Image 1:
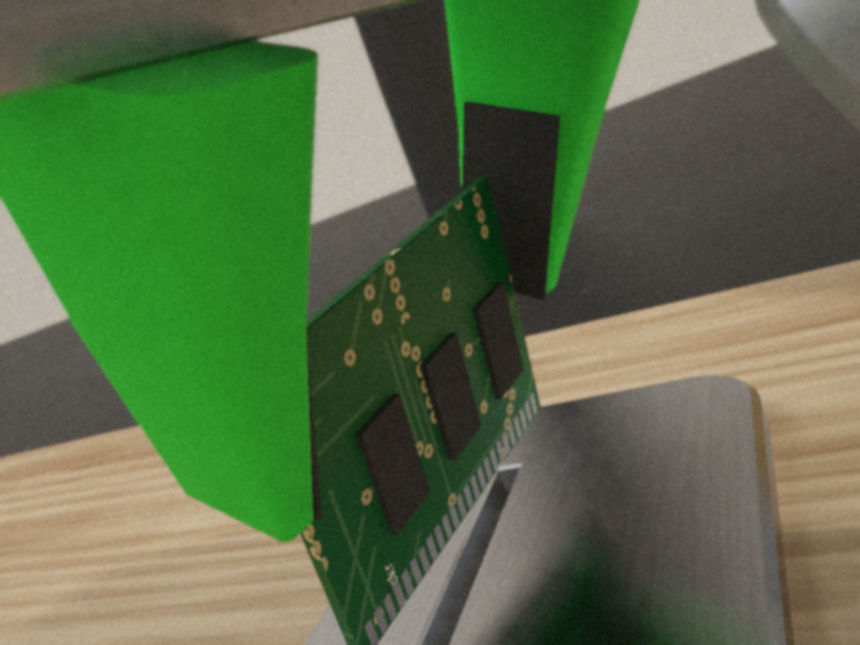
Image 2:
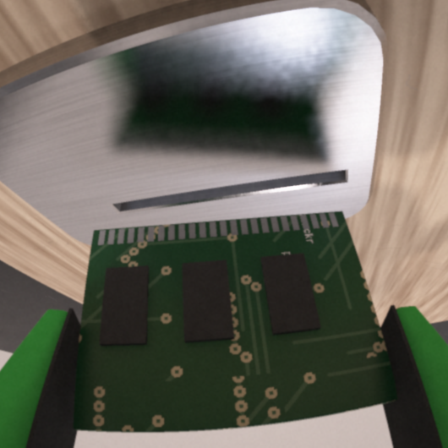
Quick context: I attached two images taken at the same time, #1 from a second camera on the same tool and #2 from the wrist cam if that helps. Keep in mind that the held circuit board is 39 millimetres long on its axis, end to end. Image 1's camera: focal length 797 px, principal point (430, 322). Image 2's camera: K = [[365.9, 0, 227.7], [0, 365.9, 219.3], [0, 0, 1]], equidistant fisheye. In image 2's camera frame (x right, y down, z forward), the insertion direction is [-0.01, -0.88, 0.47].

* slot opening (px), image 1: (465, 567)
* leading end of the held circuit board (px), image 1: (462, 514)
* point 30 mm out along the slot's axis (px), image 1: (386, 380)
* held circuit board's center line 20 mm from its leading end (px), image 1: (425, 392)
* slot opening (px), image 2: (222, 193)
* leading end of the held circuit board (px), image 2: (218, 222)
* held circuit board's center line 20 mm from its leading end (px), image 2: (227, 315)
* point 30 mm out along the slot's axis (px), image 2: (222, 333)
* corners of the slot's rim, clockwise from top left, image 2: (111, 205), (346, 170), (345, 181), (119, 213)
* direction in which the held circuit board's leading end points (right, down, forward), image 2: [-0.09, -0.77, 0.63]
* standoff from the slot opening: 9 mm
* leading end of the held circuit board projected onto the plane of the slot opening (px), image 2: (219, 185)
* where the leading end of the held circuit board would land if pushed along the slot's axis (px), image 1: (484, 565)
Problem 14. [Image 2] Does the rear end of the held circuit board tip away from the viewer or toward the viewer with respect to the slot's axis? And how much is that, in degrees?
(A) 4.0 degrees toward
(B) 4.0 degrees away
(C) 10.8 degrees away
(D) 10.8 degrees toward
D
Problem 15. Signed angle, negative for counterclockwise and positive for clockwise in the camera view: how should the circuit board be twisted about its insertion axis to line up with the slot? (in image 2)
-14.2°
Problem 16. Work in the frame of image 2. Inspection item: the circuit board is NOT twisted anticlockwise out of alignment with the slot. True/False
True
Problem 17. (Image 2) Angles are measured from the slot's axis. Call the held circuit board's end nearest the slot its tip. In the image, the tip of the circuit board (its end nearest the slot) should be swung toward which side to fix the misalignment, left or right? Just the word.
right
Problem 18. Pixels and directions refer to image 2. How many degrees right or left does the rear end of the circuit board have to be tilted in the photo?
4.5° left.
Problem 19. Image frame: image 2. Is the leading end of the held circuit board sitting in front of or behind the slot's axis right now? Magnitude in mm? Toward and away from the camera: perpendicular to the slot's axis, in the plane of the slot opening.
3 mm in front
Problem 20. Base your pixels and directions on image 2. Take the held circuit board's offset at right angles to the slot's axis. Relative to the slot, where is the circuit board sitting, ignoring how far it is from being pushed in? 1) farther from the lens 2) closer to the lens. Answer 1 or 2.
2
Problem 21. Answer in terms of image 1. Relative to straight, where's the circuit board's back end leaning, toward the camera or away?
It's leaning toward the camera.
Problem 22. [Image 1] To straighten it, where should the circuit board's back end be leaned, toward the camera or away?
It should be leaned away from the camera.
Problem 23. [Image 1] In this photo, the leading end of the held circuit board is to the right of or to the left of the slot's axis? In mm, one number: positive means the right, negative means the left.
3
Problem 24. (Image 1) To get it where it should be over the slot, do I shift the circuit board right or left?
left
